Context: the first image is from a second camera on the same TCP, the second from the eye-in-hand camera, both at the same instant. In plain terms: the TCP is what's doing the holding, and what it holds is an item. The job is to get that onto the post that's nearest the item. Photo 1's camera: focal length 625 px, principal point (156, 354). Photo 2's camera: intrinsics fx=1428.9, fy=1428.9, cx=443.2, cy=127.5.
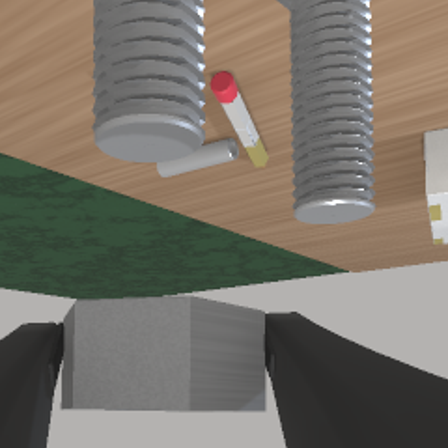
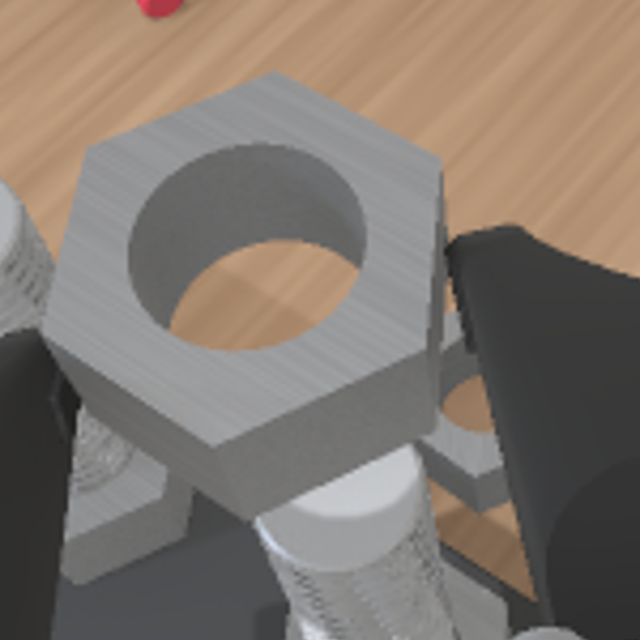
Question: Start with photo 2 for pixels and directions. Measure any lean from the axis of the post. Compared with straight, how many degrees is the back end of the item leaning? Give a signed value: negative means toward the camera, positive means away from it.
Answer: -2.4°
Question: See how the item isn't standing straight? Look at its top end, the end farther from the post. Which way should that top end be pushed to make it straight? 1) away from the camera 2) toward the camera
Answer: 1
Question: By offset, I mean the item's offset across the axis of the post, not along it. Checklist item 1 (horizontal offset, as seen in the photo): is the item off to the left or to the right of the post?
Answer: Left
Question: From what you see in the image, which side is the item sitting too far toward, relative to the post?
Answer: The left
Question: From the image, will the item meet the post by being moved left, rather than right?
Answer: No
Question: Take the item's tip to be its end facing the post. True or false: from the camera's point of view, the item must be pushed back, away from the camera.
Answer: False
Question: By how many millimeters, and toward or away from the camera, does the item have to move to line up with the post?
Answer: 3 mm toward the camera.
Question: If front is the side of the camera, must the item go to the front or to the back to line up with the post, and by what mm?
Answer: To the front, 3 mm.
